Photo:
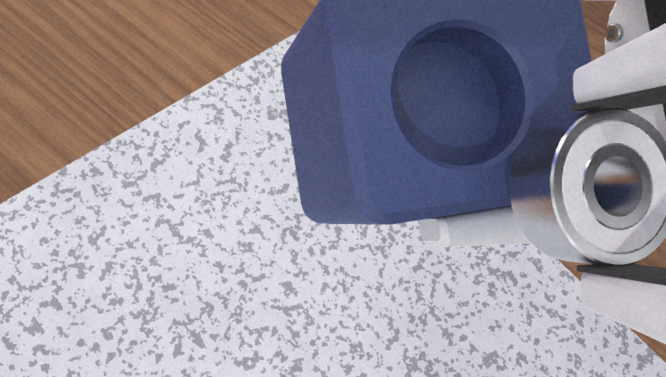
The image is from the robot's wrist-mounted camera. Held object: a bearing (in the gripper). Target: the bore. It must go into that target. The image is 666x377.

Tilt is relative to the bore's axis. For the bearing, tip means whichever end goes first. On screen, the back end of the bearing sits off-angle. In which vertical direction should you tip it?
Up

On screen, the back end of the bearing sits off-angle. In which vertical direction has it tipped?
Down

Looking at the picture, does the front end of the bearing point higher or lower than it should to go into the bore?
higher

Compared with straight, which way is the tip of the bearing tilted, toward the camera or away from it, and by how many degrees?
Toward the camera, 5.3°

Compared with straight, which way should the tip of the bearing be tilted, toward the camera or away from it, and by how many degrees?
Away from the camera, 5.3°

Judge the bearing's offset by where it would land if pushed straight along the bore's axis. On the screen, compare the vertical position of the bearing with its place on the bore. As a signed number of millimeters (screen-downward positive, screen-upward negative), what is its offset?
+19.0 mm

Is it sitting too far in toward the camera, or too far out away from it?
Too far out away from it
